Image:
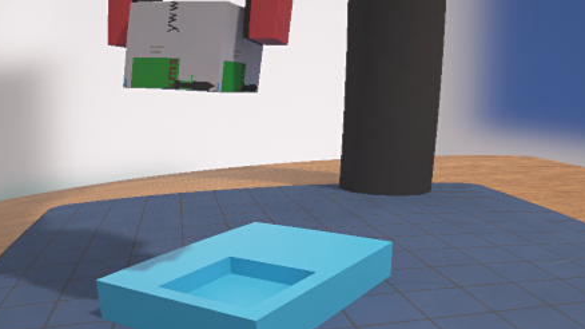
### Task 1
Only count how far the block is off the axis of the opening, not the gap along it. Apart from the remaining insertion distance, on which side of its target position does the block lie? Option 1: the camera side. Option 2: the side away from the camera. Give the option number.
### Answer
2
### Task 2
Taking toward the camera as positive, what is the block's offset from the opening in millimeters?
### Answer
-9.0 mm
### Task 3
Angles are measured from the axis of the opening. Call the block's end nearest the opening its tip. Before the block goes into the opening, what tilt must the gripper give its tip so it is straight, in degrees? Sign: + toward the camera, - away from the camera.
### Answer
+3°
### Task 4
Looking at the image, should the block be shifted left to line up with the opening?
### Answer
No
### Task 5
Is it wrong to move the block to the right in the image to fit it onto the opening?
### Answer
No
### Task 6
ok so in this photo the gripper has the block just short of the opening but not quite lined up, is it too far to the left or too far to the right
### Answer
too far to the left
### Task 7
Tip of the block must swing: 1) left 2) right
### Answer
2
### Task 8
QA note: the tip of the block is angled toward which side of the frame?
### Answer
Left
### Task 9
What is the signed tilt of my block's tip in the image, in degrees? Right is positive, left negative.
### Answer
-6°
